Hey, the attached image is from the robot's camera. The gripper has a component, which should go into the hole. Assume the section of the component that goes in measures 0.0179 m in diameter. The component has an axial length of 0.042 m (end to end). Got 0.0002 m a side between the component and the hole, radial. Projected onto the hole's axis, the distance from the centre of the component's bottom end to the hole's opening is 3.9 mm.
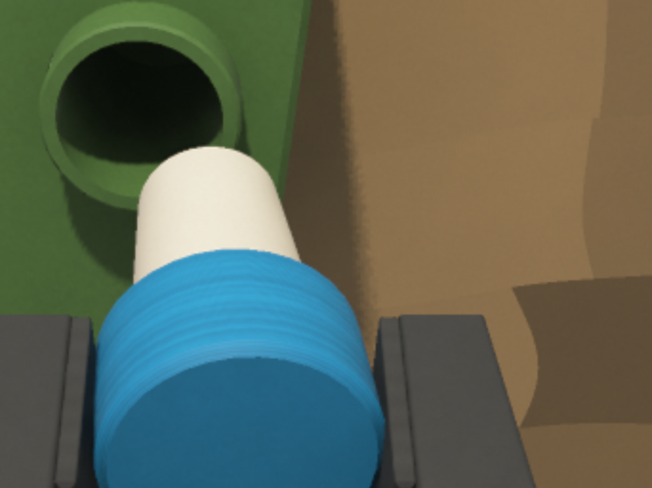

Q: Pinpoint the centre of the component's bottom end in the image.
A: [208, 209]
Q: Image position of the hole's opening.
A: [139, 121]
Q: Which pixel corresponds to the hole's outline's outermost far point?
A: [133, 197]
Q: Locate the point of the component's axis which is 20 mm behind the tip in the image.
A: [222, 314]
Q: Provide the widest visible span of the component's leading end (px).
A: 140 px
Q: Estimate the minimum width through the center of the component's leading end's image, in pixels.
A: 120 px
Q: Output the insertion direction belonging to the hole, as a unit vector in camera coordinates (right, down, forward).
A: [0.00, -0.54, 0.84]
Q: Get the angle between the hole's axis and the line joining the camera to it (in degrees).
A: 23°
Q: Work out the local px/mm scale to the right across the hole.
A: 9.2
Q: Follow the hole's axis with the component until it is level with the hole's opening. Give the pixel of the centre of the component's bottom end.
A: [209, 193]
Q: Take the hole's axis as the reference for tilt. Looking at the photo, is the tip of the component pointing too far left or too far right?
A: It's pointing too far left.
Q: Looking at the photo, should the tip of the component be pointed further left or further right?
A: It should be pointed further right.
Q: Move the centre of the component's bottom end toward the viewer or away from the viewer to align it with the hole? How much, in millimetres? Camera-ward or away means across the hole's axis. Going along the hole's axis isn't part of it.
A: toward, 7.8 mm
